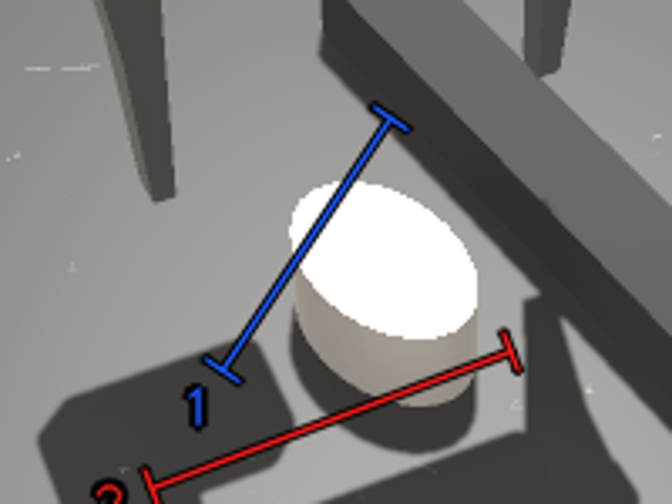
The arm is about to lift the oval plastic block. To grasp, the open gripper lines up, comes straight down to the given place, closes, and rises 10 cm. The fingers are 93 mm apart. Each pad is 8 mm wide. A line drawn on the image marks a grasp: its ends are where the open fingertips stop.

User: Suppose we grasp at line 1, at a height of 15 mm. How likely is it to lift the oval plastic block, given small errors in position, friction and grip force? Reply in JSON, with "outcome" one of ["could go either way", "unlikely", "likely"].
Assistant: {"outcome": "unlikely"}
